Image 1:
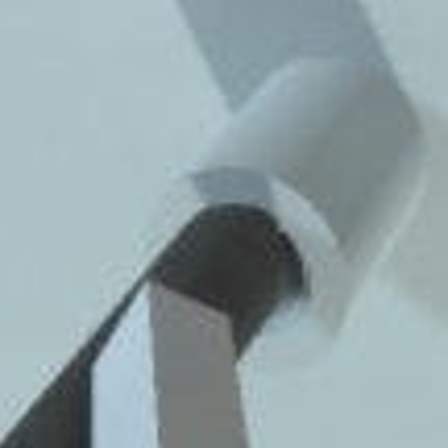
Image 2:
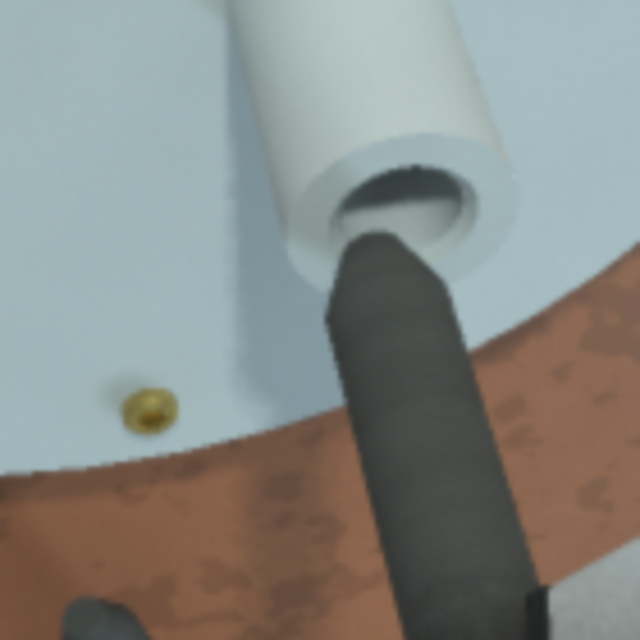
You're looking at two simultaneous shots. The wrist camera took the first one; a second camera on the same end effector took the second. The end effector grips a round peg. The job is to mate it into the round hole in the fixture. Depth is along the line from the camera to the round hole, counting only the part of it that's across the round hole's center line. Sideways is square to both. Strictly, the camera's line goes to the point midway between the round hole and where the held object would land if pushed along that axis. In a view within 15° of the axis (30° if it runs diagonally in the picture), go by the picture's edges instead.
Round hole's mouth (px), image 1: x=245, y=270
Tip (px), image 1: x=254, y=233
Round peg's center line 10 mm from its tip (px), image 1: x=211, y=289
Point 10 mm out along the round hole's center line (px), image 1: x=201, y=330
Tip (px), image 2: x=372, y=252
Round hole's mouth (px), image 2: x=404, y=220
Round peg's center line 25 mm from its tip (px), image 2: x=459, y=564
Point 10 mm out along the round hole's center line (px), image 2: x=438, y=333
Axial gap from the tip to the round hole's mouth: 0 mm
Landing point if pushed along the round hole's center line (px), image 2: x=371, y=251
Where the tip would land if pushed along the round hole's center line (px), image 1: x=255, y=232

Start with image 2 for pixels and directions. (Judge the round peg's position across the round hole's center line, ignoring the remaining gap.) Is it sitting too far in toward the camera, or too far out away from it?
Too far out away from it

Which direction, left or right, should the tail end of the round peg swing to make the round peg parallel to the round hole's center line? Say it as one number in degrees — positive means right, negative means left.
0
